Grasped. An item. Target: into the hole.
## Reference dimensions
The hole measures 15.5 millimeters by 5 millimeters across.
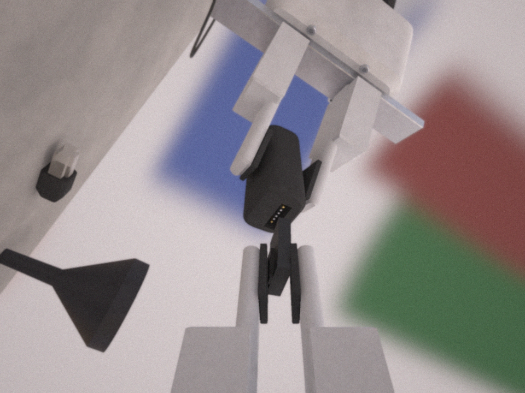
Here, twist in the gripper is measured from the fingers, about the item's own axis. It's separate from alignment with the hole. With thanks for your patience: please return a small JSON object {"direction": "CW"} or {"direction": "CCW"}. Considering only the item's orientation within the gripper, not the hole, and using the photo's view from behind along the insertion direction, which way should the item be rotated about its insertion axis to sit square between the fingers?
{"direction": "CCW"}
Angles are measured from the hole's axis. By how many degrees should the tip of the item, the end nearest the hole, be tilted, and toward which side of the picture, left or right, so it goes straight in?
2° to the left
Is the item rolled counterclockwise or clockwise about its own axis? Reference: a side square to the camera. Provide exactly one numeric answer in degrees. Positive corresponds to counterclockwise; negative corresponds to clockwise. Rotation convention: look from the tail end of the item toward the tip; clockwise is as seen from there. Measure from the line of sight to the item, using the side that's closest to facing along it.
-13
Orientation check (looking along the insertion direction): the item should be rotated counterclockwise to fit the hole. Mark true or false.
False
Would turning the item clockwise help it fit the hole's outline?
Yes.
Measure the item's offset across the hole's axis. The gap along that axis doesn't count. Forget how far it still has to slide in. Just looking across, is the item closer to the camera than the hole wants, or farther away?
closer
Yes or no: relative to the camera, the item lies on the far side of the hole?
No
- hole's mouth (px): (277, 217)
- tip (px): (280, 231)
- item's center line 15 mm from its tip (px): (279, 263)
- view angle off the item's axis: 48 degrees
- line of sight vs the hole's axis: 47 degrees
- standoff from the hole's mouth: 12 mm
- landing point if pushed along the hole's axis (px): (279, 209)
